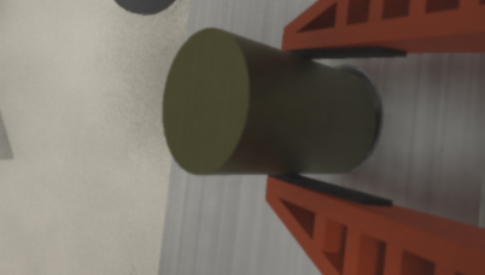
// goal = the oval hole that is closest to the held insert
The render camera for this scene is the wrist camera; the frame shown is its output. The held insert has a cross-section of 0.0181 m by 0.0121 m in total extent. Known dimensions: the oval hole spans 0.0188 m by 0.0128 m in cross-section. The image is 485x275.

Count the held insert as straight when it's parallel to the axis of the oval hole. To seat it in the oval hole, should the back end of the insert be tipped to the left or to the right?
right
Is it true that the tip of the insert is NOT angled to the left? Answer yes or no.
yes
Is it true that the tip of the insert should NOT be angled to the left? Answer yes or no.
no
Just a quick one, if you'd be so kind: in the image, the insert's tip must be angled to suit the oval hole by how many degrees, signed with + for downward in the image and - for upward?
-2°
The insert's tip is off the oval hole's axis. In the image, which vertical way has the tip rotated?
Down
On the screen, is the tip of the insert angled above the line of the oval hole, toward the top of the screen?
No
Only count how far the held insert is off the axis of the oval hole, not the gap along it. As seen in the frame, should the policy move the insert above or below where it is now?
Above
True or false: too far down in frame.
True
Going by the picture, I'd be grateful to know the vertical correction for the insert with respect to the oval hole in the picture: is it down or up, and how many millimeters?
Up, 1 mm
